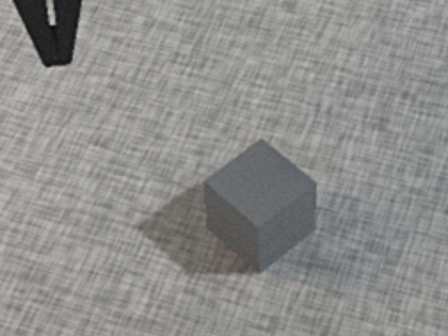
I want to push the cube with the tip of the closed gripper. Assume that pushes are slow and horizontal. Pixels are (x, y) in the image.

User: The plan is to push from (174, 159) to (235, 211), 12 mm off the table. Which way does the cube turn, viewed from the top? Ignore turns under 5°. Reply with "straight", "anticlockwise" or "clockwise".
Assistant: anticlockwise
